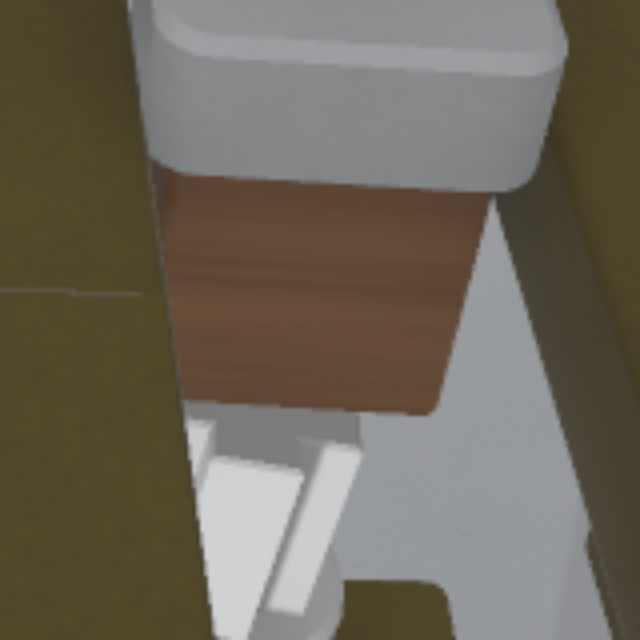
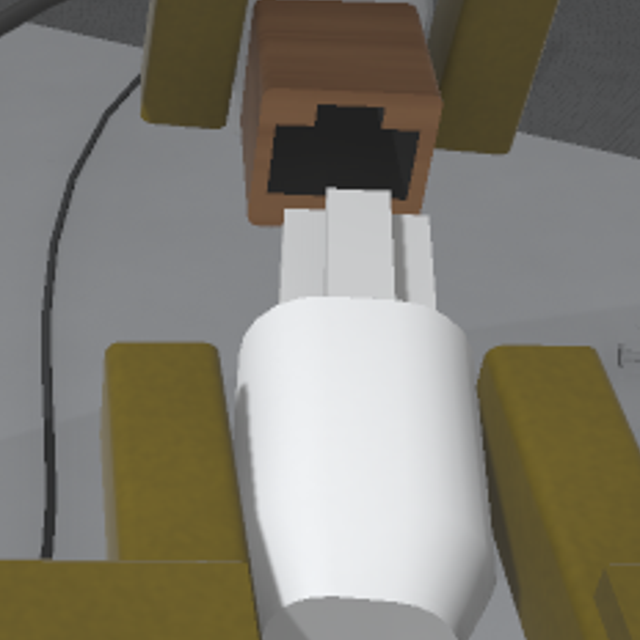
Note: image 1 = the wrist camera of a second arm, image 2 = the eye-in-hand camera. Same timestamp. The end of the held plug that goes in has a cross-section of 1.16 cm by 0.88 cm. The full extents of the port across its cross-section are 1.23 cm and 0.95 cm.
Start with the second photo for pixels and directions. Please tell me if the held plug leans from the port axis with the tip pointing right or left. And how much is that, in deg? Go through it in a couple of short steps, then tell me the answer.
Tip at (352, 242)
30 mm back along its center line: (357, 501)
If it were straight, that would be at (395, 504)
The difference has a component of 37.4 px left
At about 14.9 px/mm, that's 37.4 / 14.9 = 2.5 mm
Its tail end leans asin(2.5 / 30) = 5° that way, so its tip points right
Answer: 5° right
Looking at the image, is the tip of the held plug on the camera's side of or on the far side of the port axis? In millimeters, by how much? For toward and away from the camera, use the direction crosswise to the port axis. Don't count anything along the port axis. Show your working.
The second photo: tip at (352, 242), port at (342, 162)
The first photo: tip at (255, 386), port at (274, 299)
Let g be the gap along the axis, d the offset away from the second photo's camera, and s the offset to the right in the second photo
s ≈ -0.2 mm
In the second photo it looks 6.7 mm out along the axis: 0.57 g + 0.82 d = 6.7
In the first photo it looks 4.9 mm out along the axis: 0.7 g - 0.71 d + 0.03 s = 4.9
Solving: g = 9.0 mm, d = 1.9 mm
Answer: 1.9 mm to the far side
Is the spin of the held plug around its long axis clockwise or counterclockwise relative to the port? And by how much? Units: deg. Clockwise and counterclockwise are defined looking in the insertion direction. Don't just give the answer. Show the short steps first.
Across its tip, its midline runs from (282, 238) to (424, 246)
Matched to the port, that would run from (282, 235) to (423, 249)
So it's rolled about 3° counterclockwise
Answer: 3° counterclockwise
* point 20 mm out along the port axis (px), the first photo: (227, 543)
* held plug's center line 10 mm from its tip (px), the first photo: (217, 502)
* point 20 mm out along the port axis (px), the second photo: (365, 307)
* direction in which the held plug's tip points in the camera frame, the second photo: [0.16, -0.61, 0.78]
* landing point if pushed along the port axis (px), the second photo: (342, 181)
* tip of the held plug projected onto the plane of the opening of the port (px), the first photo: (277, 272)
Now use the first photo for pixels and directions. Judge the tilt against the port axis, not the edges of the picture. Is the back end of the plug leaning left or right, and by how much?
Left, 5°
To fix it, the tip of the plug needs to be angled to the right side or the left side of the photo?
It needs to be angled to the left side.
